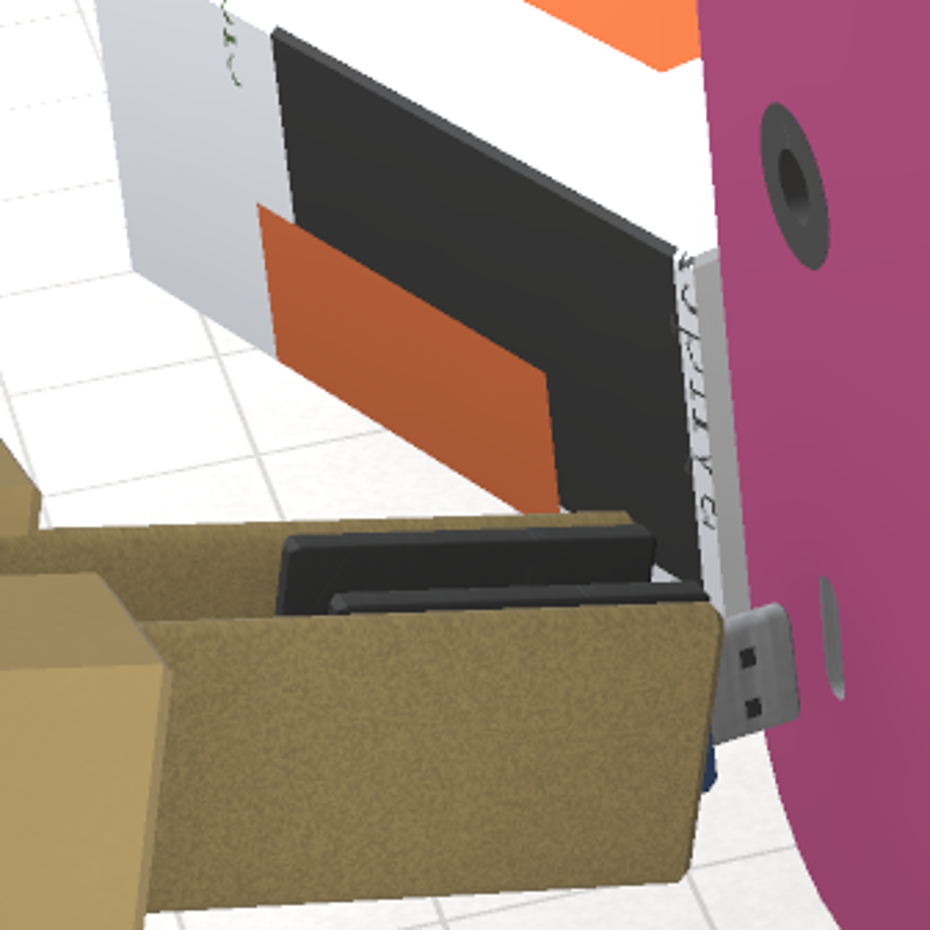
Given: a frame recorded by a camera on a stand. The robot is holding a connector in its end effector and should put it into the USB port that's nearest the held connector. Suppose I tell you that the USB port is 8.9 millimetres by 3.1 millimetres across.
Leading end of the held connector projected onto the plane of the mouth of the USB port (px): (822, 650)
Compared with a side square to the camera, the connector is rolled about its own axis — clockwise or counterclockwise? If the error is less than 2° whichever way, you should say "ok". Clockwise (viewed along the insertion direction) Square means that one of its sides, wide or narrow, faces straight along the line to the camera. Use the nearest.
Clockwise
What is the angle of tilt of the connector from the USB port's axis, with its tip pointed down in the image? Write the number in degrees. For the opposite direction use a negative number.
-2
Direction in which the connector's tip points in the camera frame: [0.89, -0.27, 0.37]
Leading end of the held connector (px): (789, 660)
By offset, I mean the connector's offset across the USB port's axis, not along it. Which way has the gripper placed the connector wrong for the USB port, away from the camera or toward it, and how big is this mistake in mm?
Away from the camera, 2.6 mm.
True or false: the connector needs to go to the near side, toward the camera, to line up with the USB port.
True
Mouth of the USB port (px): (831, 638)
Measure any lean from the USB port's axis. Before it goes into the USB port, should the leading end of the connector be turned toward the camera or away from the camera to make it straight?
toward
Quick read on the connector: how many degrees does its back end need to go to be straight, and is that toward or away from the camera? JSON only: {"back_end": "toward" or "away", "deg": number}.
{"back_end": "away", "deg": 3}
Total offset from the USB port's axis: 2.7 mm
